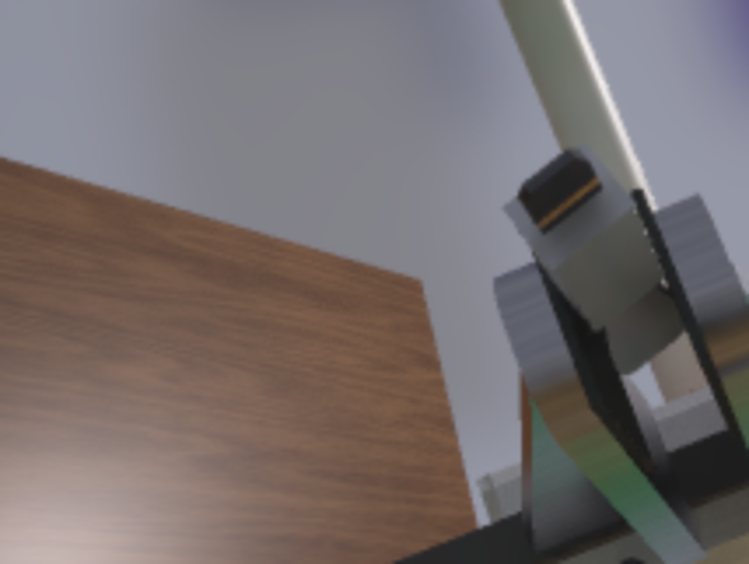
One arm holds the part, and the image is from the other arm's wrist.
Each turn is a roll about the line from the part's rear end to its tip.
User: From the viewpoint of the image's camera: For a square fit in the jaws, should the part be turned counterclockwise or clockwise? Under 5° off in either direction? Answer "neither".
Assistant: Clockwise
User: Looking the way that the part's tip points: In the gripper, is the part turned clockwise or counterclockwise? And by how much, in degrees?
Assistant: Clockwise, 17°
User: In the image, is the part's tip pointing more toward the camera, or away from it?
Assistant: Toward
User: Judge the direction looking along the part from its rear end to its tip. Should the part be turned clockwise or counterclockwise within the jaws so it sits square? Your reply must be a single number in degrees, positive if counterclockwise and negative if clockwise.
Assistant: +17
